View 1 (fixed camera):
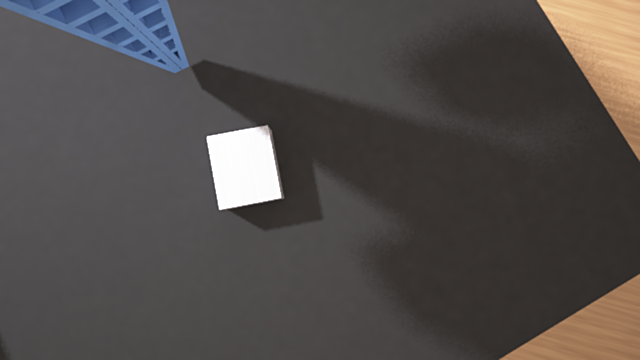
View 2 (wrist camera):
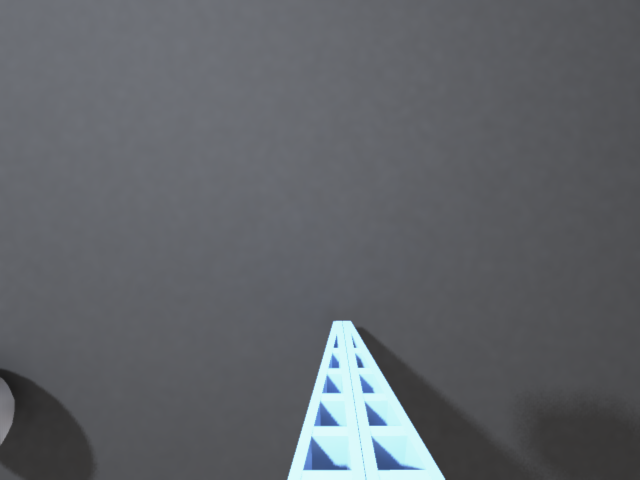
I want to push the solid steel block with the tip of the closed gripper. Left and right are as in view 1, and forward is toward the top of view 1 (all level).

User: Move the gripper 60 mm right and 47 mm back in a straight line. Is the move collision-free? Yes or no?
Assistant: No
